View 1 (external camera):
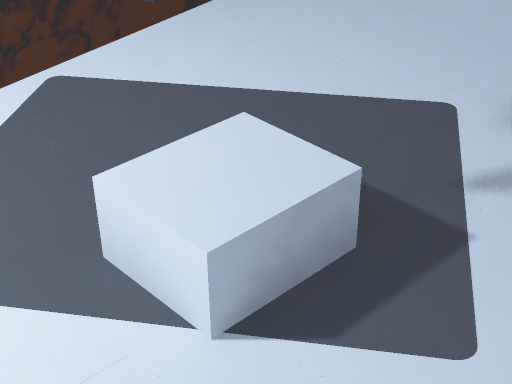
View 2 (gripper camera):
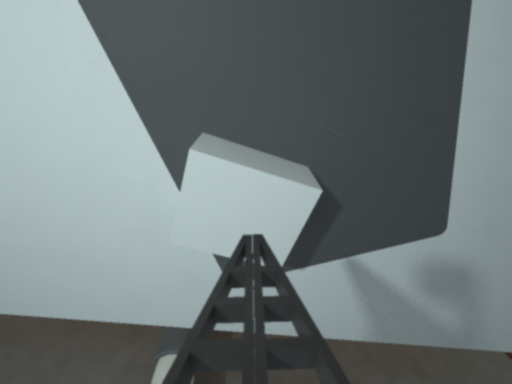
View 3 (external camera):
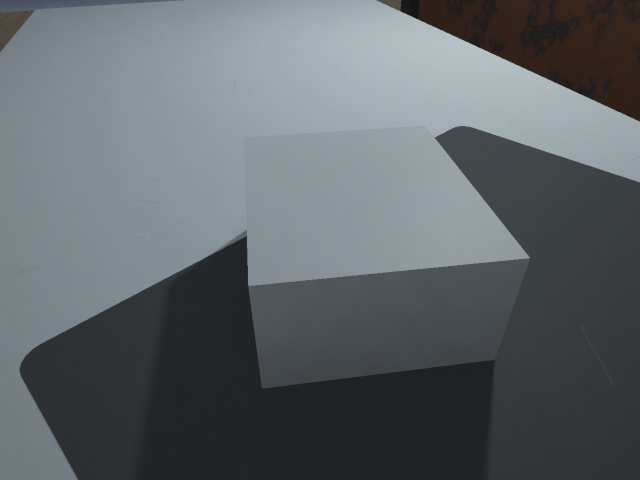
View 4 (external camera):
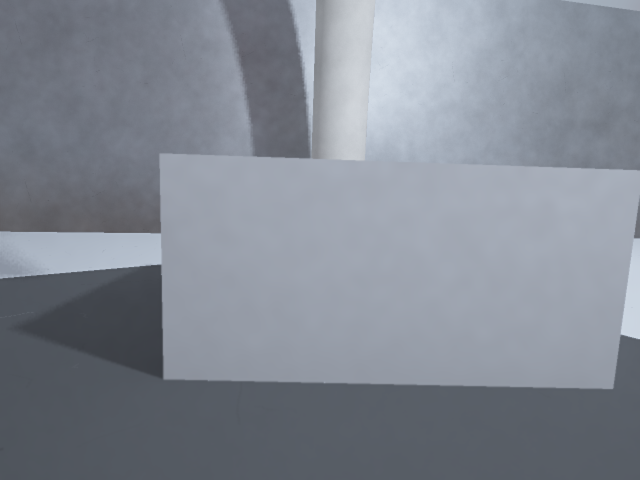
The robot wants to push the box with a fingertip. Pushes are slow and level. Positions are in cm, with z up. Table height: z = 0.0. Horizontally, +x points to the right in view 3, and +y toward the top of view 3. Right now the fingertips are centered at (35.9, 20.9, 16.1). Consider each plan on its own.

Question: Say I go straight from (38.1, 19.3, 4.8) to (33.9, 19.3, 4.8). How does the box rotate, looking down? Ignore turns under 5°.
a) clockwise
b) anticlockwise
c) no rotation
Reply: c

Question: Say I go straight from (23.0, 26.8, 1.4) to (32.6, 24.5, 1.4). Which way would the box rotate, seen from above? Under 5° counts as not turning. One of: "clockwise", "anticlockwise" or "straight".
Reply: clockwise

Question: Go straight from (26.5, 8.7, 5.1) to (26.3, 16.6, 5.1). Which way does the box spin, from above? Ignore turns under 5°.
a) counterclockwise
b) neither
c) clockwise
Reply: c
